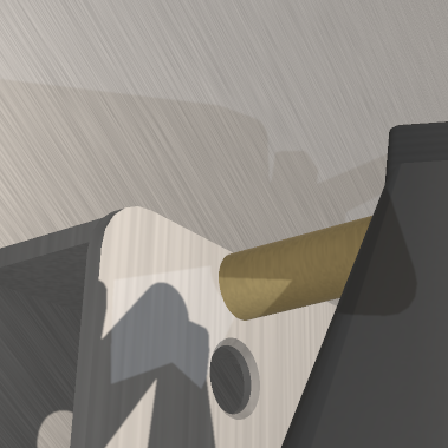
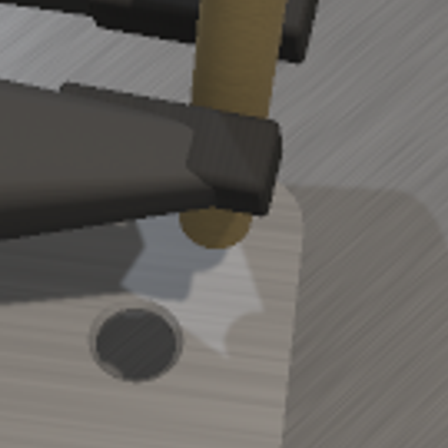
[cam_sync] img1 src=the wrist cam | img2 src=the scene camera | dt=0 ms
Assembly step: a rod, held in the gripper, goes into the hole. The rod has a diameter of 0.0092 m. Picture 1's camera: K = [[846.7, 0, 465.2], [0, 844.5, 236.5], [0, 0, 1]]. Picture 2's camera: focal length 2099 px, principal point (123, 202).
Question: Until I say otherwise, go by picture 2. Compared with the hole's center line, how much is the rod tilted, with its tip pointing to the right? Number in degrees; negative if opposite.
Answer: -1
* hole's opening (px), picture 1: (235, 378)

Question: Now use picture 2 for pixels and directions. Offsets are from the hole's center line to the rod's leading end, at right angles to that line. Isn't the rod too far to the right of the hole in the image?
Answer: Yes
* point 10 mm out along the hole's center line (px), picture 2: (137, 301)
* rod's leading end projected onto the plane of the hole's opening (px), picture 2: (210, 258)
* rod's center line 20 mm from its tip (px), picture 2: (226, 130)
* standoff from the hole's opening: 10.1 mm
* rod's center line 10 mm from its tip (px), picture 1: (305, 270)

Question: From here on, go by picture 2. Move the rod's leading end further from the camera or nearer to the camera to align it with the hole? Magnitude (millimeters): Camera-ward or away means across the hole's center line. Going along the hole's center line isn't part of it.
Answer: 12.8 mm nearer

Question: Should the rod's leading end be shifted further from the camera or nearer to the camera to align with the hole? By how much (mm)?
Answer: 12.8 mm nearer
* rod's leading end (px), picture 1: (239, 286)

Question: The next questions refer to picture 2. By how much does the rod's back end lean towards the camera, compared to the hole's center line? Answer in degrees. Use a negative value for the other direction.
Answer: 1
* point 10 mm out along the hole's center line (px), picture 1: (294, 365)
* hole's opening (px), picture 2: (135, 340)
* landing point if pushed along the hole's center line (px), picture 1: (177, 302)
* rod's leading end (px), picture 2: (215, 217)
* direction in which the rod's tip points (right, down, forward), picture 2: [-0.03, 0.52, 0.85]
